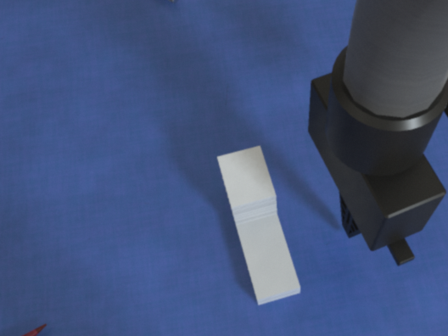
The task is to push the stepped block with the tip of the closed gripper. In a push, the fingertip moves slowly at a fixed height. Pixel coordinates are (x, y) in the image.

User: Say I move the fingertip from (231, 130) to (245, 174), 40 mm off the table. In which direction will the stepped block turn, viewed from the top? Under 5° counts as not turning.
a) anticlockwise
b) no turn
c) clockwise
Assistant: b

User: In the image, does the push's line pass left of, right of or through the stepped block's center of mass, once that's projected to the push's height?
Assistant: Through it

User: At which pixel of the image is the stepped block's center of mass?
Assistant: (254, 212)
